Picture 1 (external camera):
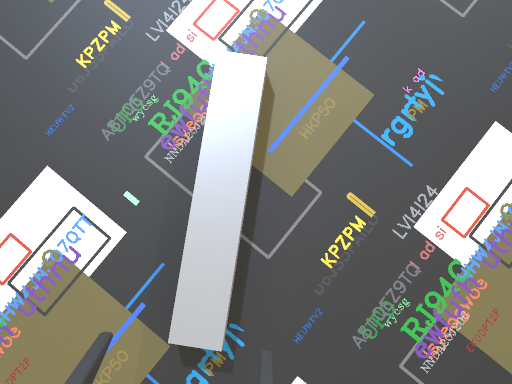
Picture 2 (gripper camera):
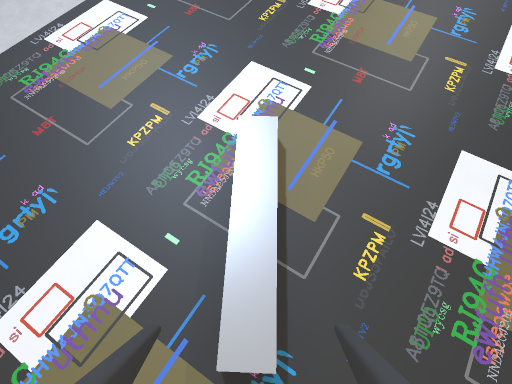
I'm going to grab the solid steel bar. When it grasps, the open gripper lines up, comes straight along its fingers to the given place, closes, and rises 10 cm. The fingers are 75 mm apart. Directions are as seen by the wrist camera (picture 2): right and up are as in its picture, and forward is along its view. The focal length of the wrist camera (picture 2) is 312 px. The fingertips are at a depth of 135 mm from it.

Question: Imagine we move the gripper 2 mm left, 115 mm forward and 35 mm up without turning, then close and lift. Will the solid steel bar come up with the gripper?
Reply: Yes
